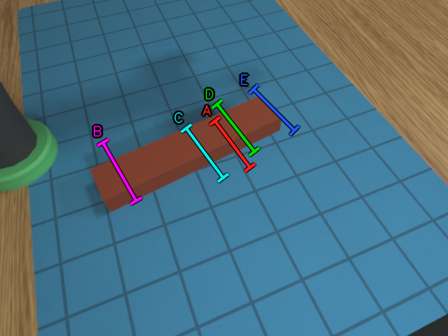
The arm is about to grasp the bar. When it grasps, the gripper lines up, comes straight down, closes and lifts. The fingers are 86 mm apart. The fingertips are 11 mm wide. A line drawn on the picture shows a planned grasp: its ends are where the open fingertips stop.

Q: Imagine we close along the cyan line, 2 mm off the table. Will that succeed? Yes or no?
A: Yes
